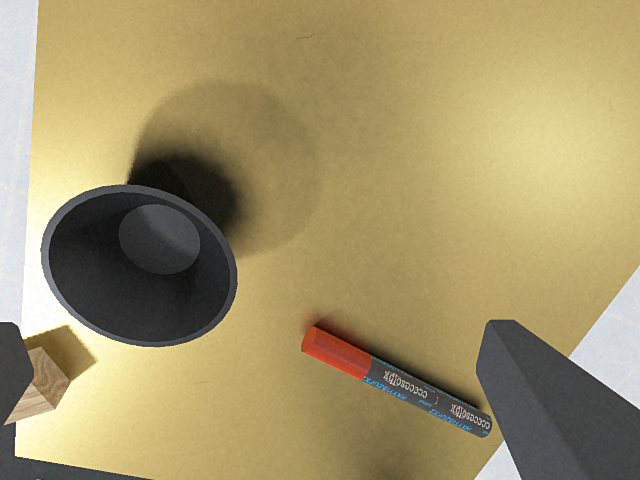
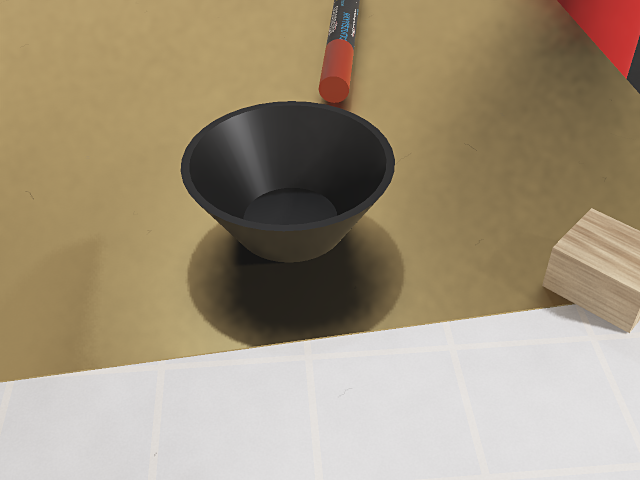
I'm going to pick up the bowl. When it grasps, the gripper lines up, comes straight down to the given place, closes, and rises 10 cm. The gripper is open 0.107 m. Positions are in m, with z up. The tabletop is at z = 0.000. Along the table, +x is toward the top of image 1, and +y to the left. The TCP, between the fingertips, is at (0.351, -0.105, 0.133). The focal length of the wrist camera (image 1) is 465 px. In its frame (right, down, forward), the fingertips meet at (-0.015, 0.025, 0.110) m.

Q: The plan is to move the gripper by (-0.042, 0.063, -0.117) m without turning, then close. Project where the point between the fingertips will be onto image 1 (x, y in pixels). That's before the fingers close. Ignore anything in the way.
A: (155, 254)

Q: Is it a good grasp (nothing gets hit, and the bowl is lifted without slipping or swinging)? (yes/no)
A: yes
